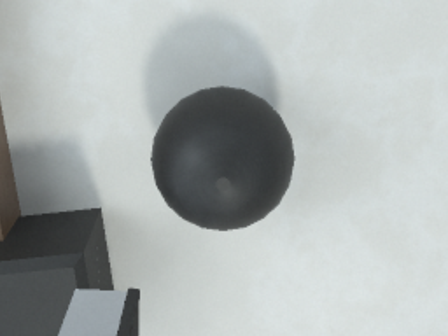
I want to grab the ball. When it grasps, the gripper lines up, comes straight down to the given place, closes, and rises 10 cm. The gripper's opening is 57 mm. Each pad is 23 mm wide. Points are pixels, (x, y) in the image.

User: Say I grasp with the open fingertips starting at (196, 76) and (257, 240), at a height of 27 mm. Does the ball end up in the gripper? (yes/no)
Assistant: yes
